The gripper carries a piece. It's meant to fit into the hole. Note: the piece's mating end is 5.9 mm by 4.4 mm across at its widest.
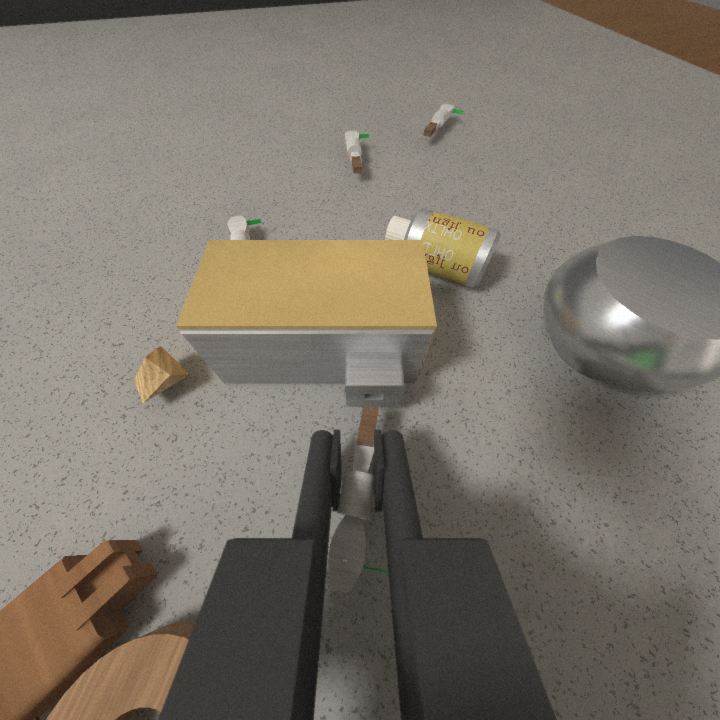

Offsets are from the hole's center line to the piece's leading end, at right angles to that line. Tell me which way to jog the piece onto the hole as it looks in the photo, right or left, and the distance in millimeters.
Right, 1.2 millimeters

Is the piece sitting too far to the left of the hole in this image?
Yes

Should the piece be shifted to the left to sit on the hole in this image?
No

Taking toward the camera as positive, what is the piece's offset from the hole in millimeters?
-2.7 mm

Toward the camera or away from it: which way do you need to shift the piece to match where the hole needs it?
Toward

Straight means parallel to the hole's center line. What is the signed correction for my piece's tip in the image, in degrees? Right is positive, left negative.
-10°

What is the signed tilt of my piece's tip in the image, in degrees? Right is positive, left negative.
10°

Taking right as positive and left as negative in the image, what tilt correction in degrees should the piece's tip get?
-10°
